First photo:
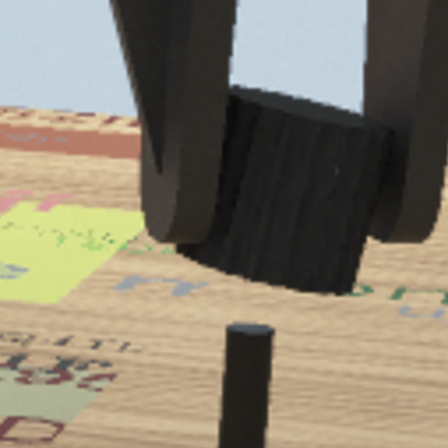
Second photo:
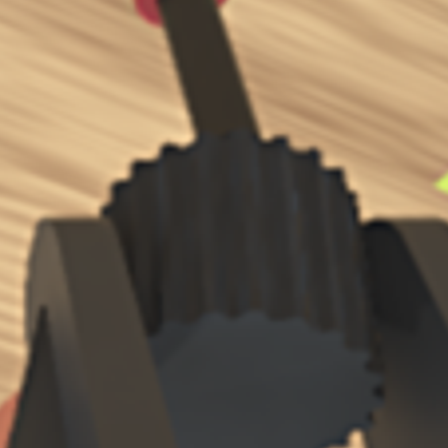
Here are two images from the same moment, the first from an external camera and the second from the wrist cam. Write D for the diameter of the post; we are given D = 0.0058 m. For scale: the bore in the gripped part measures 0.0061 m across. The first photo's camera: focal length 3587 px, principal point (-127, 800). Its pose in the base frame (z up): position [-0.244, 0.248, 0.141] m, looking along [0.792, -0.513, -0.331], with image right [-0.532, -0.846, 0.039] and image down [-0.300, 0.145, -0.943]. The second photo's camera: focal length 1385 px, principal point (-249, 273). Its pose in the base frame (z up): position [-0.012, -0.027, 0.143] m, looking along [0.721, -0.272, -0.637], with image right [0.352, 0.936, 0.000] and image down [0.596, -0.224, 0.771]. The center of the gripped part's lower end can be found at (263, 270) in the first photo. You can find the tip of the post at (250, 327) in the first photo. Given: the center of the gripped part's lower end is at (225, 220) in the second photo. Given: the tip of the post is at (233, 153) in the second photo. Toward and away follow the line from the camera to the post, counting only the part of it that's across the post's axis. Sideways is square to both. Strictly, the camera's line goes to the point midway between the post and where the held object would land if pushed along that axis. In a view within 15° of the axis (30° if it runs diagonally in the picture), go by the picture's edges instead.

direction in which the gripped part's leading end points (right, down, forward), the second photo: [0.18, -0.75, 0.64]

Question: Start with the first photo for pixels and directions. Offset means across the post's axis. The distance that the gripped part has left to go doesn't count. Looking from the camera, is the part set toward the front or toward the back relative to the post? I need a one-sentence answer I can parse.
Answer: It is set toward the back.
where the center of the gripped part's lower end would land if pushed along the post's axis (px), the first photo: (259, 324)
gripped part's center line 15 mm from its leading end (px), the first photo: (295, 147)
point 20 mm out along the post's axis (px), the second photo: (287, 328)
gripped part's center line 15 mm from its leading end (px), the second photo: (232, 352)

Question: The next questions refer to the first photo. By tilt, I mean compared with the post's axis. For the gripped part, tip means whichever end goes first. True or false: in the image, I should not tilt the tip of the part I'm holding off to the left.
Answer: True

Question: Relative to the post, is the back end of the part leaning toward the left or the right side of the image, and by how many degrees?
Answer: Toward the right side, 10 degrees
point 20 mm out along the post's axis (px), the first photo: (263, 160)
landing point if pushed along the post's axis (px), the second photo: (210, 167)
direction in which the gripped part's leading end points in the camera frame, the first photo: [-0.22, 0.93, 0.30]

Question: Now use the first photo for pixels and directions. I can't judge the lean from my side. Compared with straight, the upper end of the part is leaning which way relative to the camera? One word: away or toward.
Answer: away
